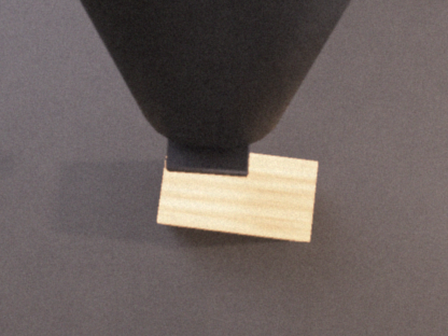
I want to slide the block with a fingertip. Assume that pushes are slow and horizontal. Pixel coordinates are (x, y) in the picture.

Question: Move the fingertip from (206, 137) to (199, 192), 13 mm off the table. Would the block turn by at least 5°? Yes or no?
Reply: Yes

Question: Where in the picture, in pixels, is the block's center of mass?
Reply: (235, 196)

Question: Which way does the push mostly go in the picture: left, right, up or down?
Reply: down
